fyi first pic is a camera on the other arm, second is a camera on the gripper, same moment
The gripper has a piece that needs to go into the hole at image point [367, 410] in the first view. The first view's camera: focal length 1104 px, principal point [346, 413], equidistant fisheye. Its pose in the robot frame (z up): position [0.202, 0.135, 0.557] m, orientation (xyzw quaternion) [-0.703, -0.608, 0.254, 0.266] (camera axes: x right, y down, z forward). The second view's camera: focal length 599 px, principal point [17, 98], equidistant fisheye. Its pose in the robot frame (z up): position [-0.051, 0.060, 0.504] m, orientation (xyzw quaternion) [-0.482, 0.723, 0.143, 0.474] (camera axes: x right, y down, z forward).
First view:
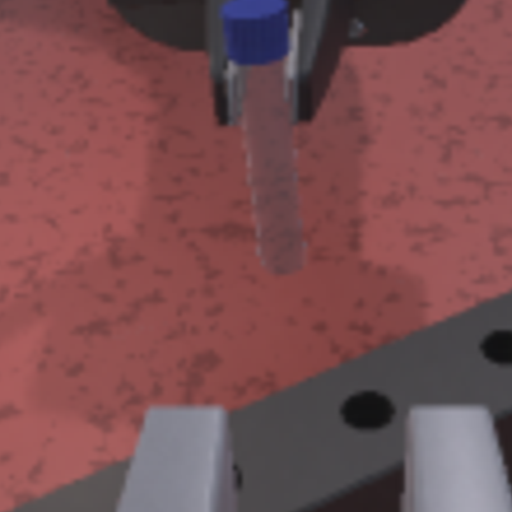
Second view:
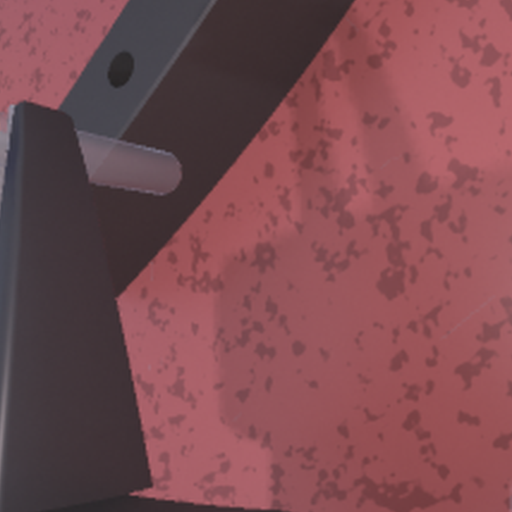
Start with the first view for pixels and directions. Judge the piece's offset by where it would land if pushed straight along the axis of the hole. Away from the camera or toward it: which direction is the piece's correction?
Toward the camera.
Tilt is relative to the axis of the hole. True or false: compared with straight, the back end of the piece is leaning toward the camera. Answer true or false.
false
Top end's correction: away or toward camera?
toward
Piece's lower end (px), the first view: [283, 263]
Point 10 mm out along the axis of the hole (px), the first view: [366, 376]
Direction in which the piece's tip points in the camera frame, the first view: [0.06, 0.72, 0.70]
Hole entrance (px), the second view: [120, 69]
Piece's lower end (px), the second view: [166, 174]
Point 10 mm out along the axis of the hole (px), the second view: [95, 59]
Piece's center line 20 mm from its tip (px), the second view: [106, 161]
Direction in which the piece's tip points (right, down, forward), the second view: [0.81, 0.22, 0.55]
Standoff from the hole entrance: 7 mm
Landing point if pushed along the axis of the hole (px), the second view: [185, 178]
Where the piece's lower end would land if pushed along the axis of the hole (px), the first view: [285, 287]
